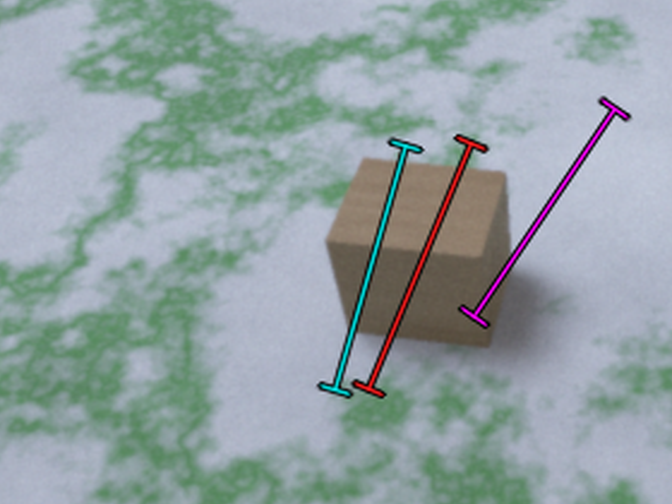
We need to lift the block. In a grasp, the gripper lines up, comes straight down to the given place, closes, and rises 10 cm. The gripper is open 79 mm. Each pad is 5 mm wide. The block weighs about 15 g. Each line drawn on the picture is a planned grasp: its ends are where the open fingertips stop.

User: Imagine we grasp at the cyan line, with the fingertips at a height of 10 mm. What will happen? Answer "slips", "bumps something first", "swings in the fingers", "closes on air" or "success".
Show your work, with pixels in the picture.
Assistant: Open fingertips: (335, 389) and (405, 146)
Way in: clear.
The fingers overlap it by 18 mm from their tips.
Width at the pads: 27 mm
Once gripped, the pads press on it head-on.
Weight: about 15 g
Center of mass: (426, 253), 13 mm horizontally from the middle of where it's gripped
The pads can hold that.
Answer: success
